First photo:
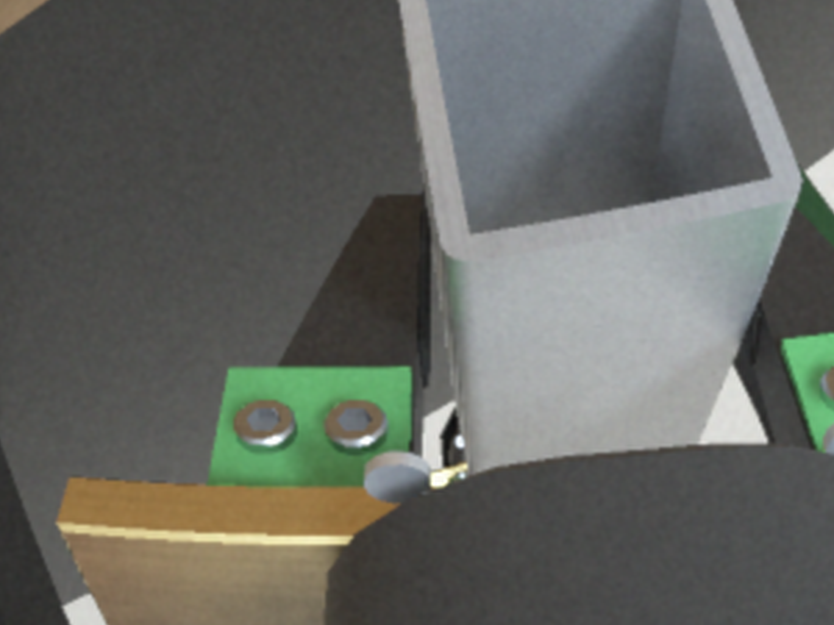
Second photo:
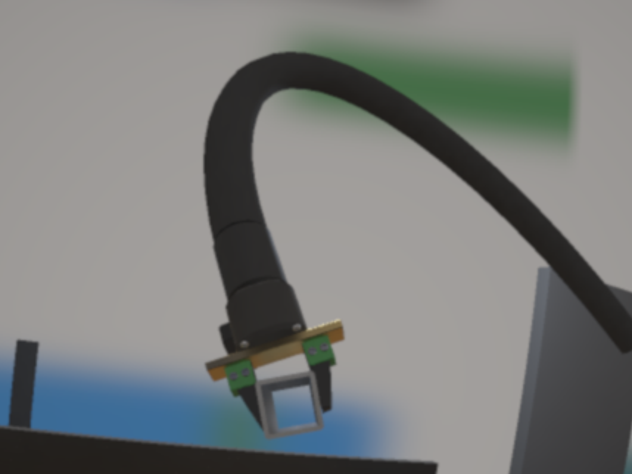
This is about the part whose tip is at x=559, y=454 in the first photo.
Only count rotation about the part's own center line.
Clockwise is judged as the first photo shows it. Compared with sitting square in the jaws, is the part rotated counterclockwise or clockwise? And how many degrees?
8° counterclockwise
